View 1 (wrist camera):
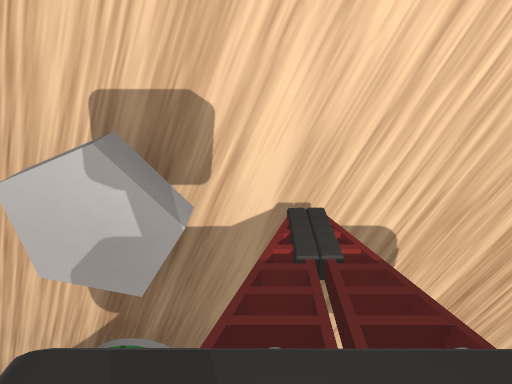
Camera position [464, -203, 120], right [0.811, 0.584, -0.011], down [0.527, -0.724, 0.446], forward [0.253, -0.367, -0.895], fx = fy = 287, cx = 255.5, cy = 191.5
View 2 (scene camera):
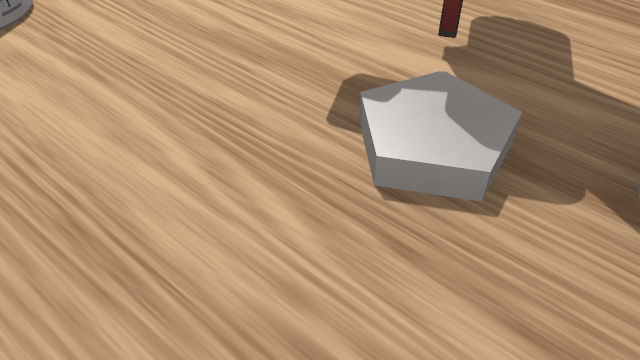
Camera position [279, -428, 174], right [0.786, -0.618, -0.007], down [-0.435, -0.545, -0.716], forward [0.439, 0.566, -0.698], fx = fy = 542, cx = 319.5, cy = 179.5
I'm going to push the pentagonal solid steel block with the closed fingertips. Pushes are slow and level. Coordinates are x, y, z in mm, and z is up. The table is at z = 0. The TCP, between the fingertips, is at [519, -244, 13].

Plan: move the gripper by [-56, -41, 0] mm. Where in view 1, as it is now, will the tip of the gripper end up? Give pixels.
[147, 218]

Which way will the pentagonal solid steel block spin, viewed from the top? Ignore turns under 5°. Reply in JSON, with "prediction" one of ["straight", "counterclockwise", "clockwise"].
{"prediction": "straight"}
